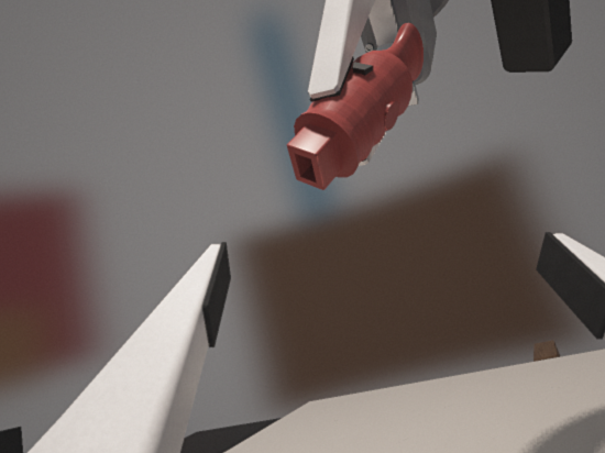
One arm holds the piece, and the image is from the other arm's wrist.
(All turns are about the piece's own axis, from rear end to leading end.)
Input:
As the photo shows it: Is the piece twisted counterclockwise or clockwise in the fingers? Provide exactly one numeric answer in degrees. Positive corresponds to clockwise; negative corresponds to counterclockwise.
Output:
14

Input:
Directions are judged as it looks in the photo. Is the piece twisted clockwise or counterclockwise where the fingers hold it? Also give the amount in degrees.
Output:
Clockwise, 14 degrees

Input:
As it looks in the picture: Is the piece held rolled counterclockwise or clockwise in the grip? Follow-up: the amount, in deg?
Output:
Clockwise, 14 degrees
